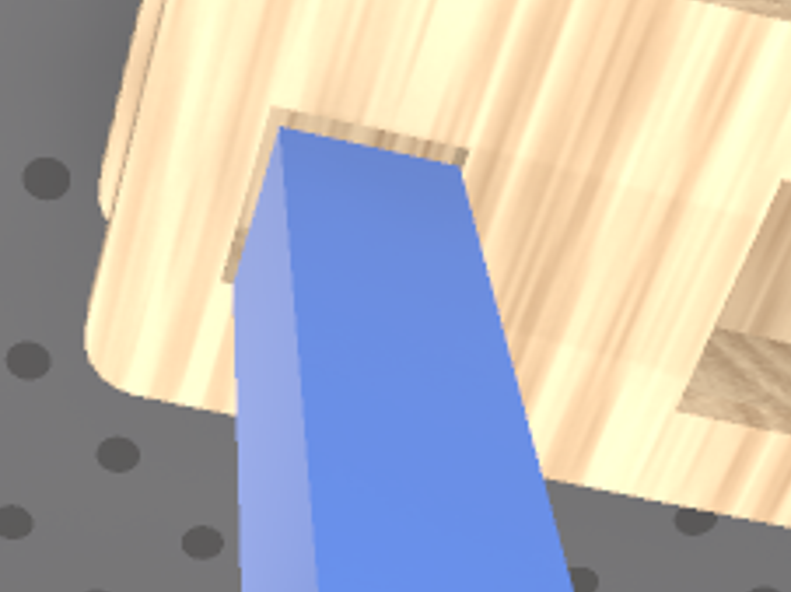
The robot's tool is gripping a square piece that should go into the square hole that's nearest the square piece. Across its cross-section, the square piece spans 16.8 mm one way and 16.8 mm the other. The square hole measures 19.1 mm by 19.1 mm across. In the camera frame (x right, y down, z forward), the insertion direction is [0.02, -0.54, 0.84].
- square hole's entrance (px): (342, 217)
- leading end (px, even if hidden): (343, 221)
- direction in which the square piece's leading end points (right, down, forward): [0.02, -0.54, 0.84]
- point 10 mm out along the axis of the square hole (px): (350, 268)
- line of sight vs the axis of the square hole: 27.9 degrees
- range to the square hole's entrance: 17.6 cm
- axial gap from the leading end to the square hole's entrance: 4.7 mm
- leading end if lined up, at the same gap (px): (345, 240)
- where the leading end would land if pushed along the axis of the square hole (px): (339, 198)
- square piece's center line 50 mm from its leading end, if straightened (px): (392, 558)
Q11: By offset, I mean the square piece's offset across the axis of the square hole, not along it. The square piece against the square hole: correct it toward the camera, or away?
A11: away
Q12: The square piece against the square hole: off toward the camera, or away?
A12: toward the camera
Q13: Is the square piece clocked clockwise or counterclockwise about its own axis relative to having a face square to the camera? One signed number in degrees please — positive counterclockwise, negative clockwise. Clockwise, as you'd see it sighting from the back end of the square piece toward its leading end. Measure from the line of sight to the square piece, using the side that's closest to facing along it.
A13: -23.1
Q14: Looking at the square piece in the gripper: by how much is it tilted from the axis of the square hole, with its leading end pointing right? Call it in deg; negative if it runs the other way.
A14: +0.2
